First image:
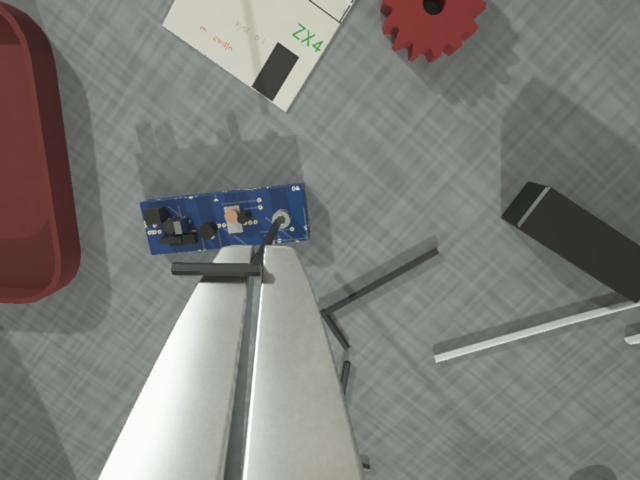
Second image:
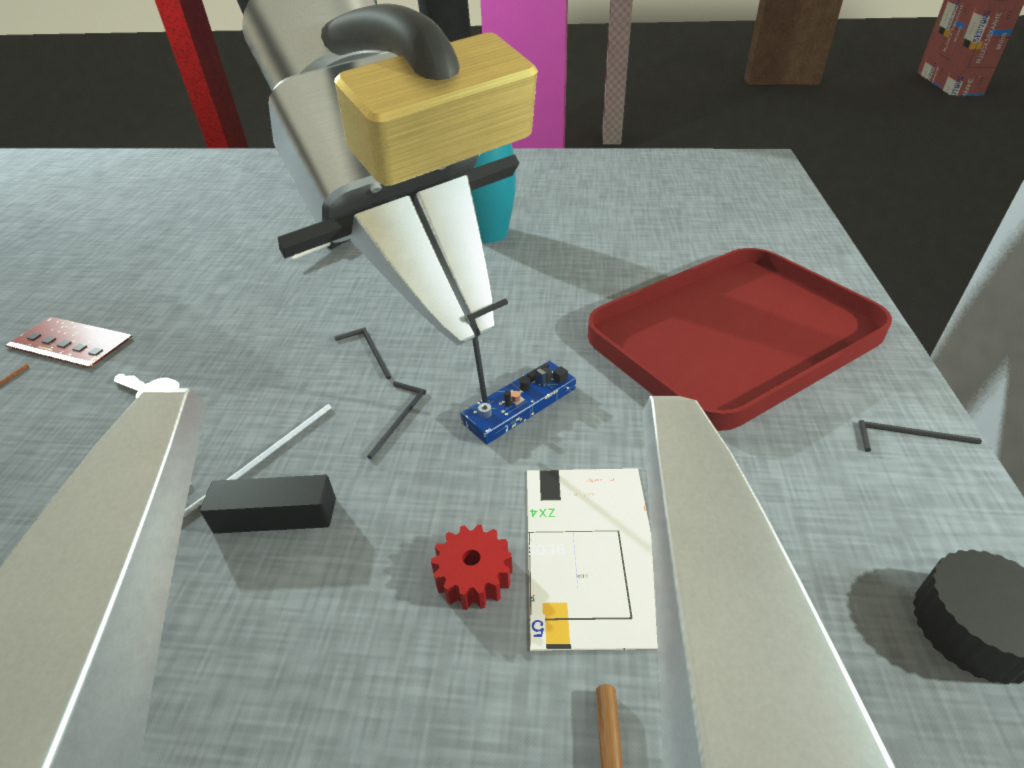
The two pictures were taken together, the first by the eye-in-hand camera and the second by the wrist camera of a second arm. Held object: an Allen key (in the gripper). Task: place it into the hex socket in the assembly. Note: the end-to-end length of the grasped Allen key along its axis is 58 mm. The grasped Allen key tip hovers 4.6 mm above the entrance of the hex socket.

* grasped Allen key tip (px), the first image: [277, 222]
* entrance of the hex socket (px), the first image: [280, 220]
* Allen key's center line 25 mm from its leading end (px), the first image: [269, 238]
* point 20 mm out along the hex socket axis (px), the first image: [271, 232]
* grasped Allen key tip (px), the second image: [484, 400]
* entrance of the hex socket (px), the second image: [484, 407]
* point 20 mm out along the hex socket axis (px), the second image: [482, 379]
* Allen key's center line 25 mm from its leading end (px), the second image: [479, 366]
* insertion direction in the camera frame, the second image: [0.03, 0.75, 0.65]
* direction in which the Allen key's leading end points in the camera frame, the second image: [0.08, 0.73, 0.68]
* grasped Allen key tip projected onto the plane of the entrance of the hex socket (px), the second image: [485, 407]
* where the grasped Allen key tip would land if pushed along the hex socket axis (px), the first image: [279, 219]
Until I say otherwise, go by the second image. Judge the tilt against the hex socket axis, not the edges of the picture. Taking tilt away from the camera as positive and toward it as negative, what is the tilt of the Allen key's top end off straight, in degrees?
-2°
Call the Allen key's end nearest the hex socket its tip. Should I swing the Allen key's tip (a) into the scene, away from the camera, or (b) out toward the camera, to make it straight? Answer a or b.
b
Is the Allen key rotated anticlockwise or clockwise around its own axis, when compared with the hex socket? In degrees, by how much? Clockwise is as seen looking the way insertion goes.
Unclear from this view: probably between 16° clockwise and 13° anticlockwise. I'd look again from closer, or from another side.
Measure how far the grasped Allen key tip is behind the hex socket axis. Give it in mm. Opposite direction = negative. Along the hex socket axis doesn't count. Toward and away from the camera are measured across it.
0.2
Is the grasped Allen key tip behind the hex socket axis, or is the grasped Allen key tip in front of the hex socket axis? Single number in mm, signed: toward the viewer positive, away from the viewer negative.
-0.2
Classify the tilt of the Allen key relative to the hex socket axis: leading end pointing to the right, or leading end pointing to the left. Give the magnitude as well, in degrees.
3° right
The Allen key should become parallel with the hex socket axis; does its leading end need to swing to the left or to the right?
left
